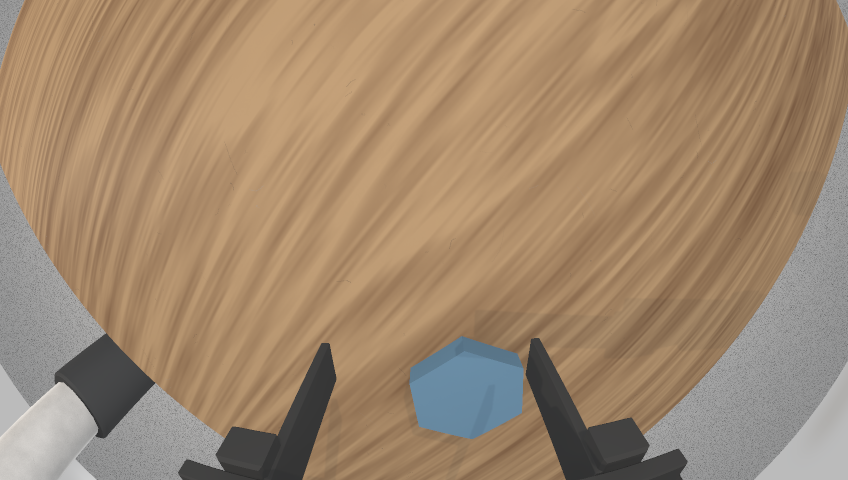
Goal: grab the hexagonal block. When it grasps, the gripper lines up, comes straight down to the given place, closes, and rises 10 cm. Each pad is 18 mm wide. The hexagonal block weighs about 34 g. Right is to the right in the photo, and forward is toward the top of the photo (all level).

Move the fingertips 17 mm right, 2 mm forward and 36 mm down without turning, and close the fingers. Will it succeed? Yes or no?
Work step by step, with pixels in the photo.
Open fingertips: (386, 314) and (541, 308)
Their height above the table: 5 mm
Way in: clear.
Between the pads: nothing. They close 7 mm to the side of it.
Answer: No

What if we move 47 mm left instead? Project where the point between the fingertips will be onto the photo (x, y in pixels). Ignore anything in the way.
(311, 357)

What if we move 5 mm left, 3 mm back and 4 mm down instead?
(418, 362)
